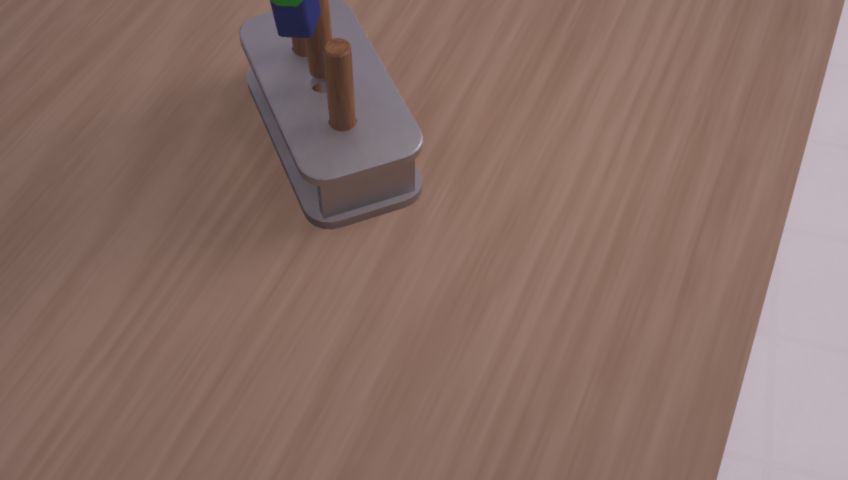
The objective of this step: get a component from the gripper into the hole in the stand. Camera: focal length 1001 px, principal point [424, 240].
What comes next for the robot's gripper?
It's lined up and straight, so push it straight in.
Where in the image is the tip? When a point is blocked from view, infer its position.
[322, 71]
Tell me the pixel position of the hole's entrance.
[323, 83]
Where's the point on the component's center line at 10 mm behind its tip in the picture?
[319, 40]
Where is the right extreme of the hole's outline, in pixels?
[337, 82]
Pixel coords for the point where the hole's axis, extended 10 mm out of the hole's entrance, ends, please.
[320, 52]
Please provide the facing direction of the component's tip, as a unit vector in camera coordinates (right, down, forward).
[0.00, 0.60, 0.80]
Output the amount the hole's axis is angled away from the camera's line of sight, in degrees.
47 degrees
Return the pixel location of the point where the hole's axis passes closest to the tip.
[322, 71]
